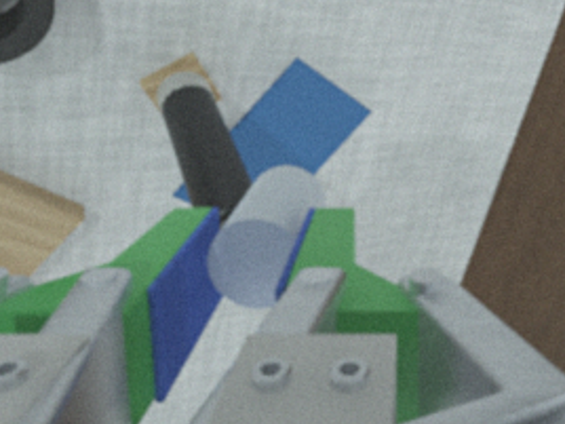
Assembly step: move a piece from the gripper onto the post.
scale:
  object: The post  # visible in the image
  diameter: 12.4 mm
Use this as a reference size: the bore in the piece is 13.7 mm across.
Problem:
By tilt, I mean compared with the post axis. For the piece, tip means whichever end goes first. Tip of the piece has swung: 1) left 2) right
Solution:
2
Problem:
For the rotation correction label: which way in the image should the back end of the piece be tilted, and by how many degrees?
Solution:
Right, 21.0°
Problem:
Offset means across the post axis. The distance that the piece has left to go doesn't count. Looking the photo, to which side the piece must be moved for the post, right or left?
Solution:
Left
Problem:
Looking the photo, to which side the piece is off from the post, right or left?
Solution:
Right
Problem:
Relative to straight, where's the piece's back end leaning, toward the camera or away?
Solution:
It's leaning toward the camera.
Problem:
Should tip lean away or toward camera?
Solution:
toward
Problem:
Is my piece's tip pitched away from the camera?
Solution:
Yes.
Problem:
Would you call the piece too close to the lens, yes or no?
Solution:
Yes
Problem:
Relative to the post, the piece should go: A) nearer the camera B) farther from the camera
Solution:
B
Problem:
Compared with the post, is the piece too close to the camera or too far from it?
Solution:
Too close
